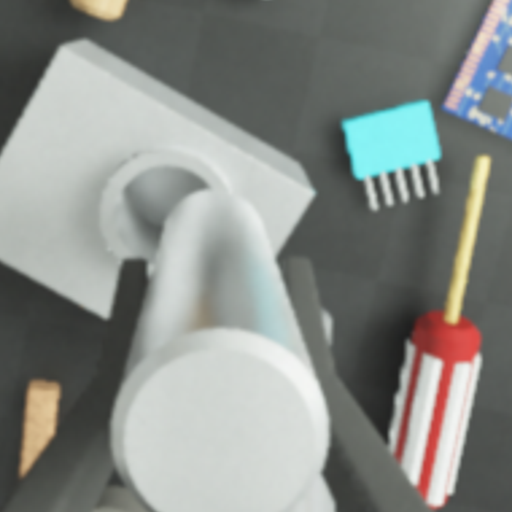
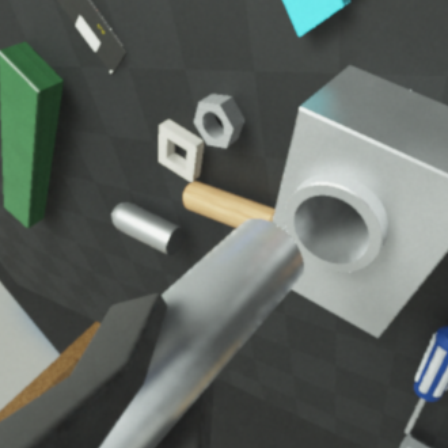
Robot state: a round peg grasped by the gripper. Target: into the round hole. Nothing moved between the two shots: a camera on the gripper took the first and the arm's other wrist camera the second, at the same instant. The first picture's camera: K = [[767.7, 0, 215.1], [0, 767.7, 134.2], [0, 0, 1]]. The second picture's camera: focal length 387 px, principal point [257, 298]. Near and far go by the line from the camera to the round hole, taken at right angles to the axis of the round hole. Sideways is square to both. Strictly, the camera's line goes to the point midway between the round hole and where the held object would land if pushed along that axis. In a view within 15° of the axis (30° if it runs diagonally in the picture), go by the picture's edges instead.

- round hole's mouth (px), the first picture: [167, 216]
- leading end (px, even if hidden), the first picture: [213, 238]
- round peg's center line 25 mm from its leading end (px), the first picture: [214, 267]
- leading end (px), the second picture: [272, 249]
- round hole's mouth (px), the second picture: [329, 231]
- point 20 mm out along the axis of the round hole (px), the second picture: [304, 266]
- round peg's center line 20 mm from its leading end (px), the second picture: [230, 292]
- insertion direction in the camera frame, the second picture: [0.51, -0.65, 0.56]
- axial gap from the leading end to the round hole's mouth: 28.4 mm
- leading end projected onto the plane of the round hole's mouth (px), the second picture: [314, 200]
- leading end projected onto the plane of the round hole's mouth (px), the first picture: [213, 206]
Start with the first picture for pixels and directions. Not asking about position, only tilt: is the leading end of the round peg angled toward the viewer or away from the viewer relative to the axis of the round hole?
away
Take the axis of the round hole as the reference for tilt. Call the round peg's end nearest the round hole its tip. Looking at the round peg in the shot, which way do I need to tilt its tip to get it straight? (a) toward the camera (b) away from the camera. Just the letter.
a
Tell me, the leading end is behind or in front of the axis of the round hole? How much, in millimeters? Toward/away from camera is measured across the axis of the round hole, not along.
4.3 mm in front
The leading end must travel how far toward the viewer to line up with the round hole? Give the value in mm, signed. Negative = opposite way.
-4.3
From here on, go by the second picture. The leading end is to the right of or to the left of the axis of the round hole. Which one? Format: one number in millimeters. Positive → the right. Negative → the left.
-10.6
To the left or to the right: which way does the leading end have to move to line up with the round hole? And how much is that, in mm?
10.6 mm right
